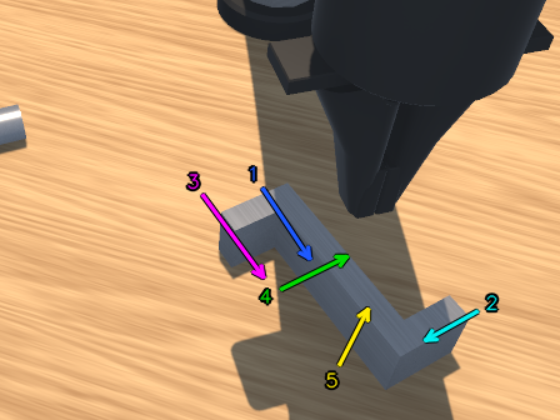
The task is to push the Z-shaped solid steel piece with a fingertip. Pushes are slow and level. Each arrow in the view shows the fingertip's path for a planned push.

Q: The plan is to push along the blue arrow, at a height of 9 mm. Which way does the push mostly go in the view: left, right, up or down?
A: down

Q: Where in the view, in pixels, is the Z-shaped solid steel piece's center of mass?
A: (333, 280)

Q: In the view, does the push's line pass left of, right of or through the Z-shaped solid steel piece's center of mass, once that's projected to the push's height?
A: Through it

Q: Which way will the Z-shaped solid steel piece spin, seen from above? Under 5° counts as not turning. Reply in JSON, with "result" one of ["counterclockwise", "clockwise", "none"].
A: {"result": "none"}
